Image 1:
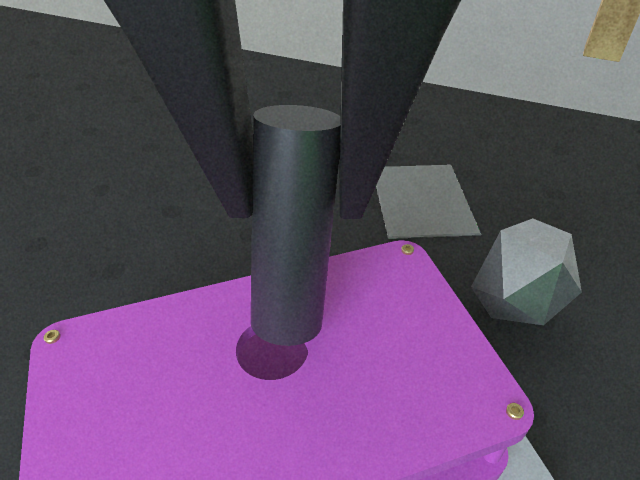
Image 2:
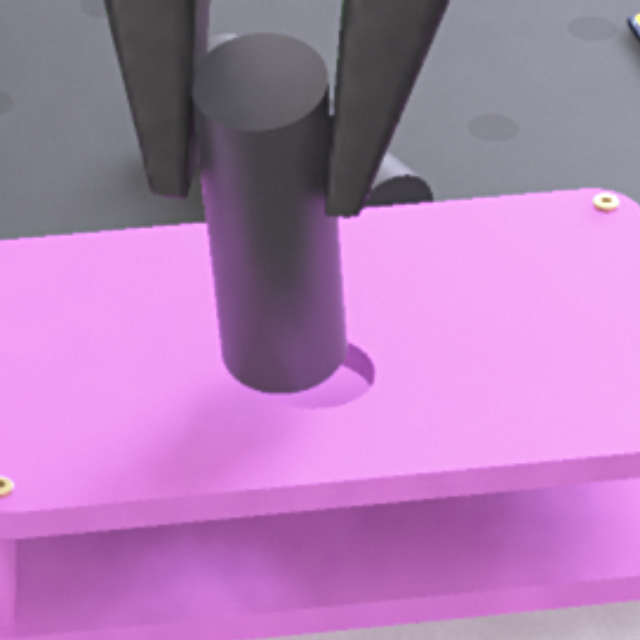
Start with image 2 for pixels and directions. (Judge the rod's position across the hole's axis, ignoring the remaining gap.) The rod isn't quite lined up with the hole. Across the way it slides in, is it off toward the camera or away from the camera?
toward

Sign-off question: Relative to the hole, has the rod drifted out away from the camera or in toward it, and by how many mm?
In toward the camera, 3.4 mm

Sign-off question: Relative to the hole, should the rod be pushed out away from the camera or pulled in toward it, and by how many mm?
Out away from the camera, 3.4 mm

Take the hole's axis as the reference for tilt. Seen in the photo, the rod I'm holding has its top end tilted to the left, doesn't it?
Yes

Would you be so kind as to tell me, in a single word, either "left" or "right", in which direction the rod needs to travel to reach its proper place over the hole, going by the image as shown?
right

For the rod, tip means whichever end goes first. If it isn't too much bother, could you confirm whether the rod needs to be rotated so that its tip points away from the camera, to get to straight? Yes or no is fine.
No

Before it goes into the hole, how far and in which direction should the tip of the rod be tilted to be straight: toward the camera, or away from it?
14° toward the camera
